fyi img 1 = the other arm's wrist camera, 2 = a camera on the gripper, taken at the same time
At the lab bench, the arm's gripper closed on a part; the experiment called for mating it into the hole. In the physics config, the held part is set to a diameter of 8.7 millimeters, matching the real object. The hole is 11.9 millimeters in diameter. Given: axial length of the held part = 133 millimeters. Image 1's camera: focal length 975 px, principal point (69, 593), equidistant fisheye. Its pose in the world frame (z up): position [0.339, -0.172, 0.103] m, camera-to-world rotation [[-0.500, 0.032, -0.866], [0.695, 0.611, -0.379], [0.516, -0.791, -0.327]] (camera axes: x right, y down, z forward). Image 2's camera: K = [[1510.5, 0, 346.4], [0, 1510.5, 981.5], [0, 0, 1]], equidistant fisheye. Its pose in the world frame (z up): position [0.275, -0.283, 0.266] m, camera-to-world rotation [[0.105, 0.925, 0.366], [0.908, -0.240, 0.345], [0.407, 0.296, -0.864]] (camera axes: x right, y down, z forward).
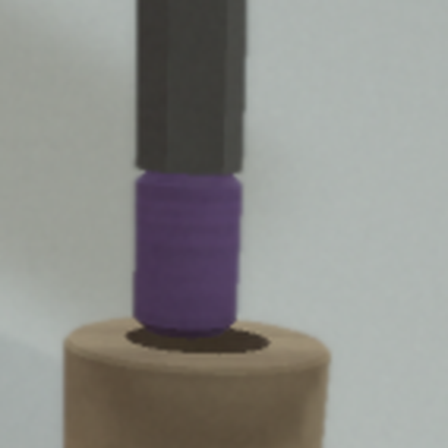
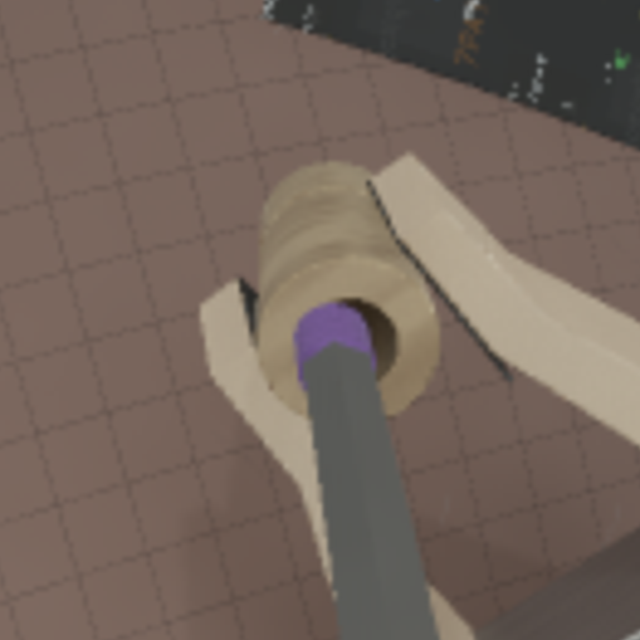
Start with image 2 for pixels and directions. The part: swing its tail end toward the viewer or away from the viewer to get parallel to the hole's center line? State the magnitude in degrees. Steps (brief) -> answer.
If it were straight, the part would be seen about 18° from end-on
It's seen about 21° from end-on
Its tail end leans 21 - 18 = 3° away from the viewer, so its leading end points toward the viewer
Answer: toward, 3°
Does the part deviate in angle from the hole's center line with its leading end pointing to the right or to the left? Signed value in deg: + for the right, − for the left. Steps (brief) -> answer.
Leading end at (330, 334)
50 mm back along its center line: (367, 528)
If it were straight, that would be at (349, 505)
The difference has a component of 15.5 px to the right
At about 11.24 px/mm, that's 15.5 / 11.24 = 1.4 mm
Its tail end leans asin(1.4 / 50) = 2° that way, so its leading end points to the left
Answer: -2
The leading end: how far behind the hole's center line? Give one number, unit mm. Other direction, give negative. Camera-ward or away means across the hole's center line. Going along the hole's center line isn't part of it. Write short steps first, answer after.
Image 2: leading end at (330, 334), hole at (348, 344)
Image 1: leading end at (184, 328), hole at (197, 338)
Let g be the gap along the axis, d the offset away from image 2's camera, and s the offset to the right in image 2
s ≈ -2.0 mm
In image 2 it looks -1.5 mm out along the axis: 0.32 g + 0.95 d + 0.02 s = -1.5
In image 1 it looks 0.8 mm out along the axis: 0.98 g - 0.18 d - 0.08 s = 0.8
Solving: g = 0.3 mm, d = -1.7 mm
Answer: -1.7
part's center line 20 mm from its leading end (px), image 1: (191, 88)
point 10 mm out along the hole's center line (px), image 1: (201, 216)
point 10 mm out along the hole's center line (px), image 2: (352, 372)
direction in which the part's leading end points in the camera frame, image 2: [-0.08, -0.71, 0.70]
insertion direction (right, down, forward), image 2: [-0.04, -0.67, 0.74]
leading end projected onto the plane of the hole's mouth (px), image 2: (330, 333)
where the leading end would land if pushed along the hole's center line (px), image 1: (184, 332)
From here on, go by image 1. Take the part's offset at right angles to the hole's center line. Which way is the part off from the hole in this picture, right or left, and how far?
Left, 1.1 mm
